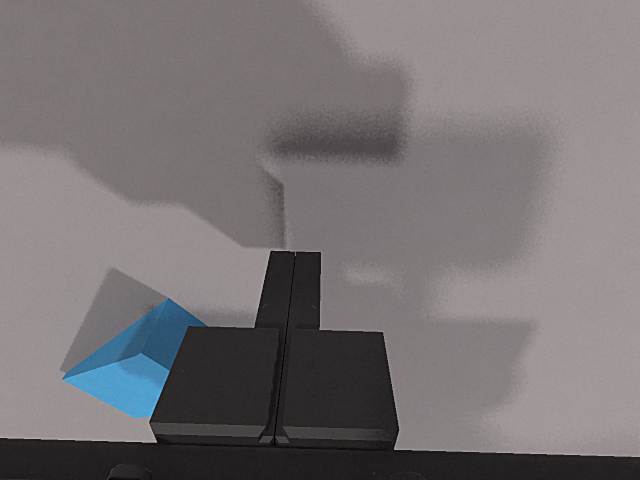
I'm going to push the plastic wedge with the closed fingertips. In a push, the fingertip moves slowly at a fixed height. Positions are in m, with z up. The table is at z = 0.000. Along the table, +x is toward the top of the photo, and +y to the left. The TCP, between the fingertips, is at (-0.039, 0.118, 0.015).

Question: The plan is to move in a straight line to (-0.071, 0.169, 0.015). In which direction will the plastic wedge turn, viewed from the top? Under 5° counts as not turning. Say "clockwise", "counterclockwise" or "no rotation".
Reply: counterclockwise

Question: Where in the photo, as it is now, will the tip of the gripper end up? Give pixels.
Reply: (128, 361)

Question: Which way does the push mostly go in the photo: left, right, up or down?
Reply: left

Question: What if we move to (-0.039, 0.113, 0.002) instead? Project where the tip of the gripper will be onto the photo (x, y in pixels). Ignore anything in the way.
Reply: (315, 250)

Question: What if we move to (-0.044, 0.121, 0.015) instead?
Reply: (285, 294)
